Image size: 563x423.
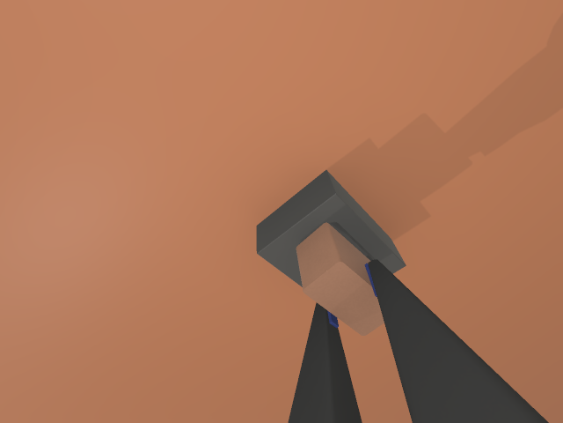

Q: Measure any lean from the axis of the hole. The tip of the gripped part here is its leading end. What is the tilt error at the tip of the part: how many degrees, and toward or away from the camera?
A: 6° away from the camera
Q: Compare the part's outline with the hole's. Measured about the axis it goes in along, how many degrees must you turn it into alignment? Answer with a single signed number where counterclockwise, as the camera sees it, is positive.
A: -3 degrees
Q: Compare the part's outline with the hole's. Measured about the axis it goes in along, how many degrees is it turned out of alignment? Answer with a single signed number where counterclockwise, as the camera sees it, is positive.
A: +3 degrees
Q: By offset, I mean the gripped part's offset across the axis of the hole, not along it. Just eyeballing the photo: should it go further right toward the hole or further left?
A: It should go further right.
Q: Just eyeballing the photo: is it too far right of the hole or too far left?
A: It's too far left.
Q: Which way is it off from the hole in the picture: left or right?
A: Left
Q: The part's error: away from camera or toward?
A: Toward the camera.
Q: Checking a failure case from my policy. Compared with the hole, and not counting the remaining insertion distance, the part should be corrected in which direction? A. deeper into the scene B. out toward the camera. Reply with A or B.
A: A
